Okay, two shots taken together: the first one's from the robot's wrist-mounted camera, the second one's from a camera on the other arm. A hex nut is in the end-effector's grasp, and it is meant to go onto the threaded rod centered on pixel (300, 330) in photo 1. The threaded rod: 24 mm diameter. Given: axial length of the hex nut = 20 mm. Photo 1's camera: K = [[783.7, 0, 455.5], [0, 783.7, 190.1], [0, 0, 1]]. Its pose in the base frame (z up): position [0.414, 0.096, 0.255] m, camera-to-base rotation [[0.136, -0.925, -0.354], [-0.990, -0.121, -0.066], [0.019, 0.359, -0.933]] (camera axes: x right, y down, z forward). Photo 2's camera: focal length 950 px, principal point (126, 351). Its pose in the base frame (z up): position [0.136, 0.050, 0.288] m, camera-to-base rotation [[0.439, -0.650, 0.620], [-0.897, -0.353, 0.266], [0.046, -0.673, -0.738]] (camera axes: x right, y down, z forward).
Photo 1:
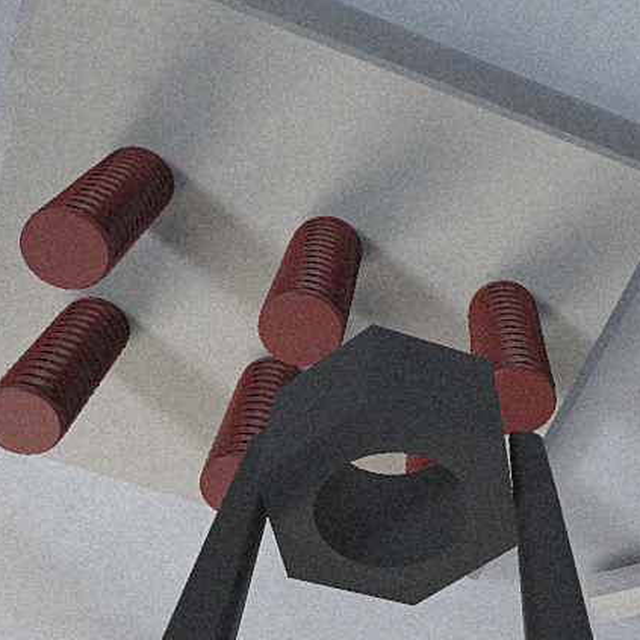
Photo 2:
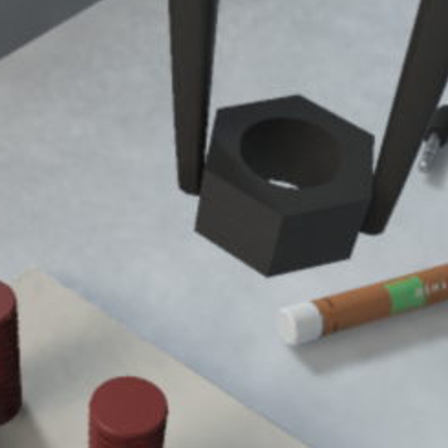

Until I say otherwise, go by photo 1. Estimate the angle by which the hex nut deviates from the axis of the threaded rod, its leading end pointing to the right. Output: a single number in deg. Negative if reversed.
-3.2
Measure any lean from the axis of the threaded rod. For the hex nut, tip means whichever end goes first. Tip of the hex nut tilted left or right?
Left
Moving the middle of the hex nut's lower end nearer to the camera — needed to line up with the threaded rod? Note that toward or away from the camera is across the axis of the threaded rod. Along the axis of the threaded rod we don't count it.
No
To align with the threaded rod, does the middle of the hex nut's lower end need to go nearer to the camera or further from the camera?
Further
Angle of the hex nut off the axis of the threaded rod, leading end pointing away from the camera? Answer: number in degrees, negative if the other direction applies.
-3.6
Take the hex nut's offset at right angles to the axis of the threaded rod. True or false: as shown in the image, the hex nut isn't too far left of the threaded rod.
True
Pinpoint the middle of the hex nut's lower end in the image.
(394, 423)
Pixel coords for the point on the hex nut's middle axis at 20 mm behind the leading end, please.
(392, 510)
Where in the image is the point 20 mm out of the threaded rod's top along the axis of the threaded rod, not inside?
(287, 373)
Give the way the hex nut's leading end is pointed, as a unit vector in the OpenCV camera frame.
[-0.06, -0.43, 0.90]
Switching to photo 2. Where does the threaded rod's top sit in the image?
(129, 404)
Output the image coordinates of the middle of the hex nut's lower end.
(275, 214)
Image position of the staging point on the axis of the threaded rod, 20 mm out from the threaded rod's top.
(132, 358)
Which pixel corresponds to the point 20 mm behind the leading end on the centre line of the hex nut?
(291, 152)
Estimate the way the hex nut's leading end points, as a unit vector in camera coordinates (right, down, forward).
[-0.06, 0.61, 0.79]
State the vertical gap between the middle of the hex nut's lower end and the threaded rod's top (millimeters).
64.8 mm
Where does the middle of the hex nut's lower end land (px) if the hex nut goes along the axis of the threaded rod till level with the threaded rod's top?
(240, 382)
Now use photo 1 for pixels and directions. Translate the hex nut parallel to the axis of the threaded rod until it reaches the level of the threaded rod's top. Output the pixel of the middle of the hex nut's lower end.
(407, 263)
